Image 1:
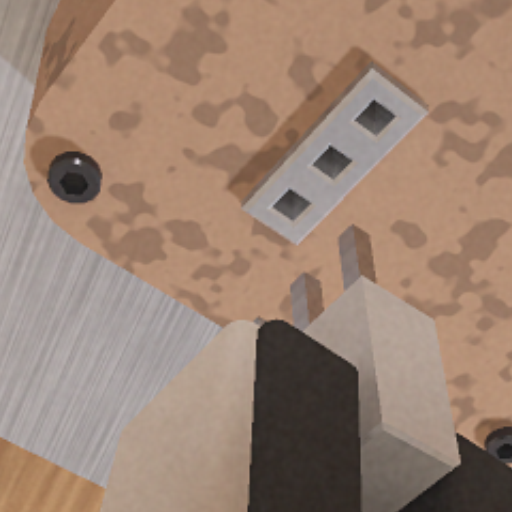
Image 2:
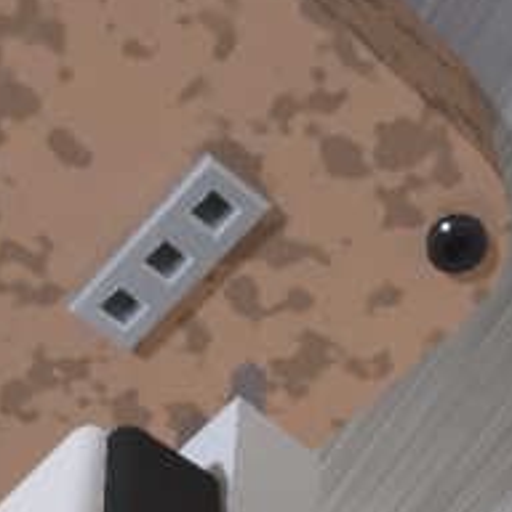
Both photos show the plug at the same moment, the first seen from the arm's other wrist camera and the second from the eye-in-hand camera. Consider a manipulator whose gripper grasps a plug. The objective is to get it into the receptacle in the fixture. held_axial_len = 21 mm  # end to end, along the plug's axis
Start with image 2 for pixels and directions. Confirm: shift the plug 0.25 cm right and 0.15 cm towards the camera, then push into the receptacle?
Not yet. That move goes the wrong way. Tilt the plug's rear end 2.6° right and 2.1° away from the camera, pivoting on its tip. Shift the plug 0.25 cm left and 0.15 cm towards the camera. Then slide it straight in.

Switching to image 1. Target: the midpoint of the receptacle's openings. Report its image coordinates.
[332, 165]

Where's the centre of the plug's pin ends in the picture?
[305, 283]

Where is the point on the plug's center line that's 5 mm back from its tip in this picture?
[310, 333]

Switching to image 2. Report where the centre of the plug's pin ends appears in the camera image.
[195, 423]

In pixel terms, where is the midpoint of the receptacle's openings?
[166, 262]

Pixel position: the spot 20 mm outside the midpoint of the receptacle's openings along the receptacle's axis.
[154, 436]

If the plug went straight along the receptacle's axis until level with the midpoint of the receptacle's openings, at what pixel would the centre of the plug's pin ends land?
[200, 283]

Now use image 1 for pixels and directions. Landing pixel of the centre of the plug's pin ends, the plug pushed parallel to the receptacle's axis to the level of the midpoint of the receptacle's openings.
[300, 147]

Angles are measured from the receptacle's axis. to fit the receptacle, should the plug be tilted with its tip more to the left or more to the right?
right

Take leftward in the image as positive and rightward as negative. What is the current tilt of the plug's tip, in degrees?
2.4°
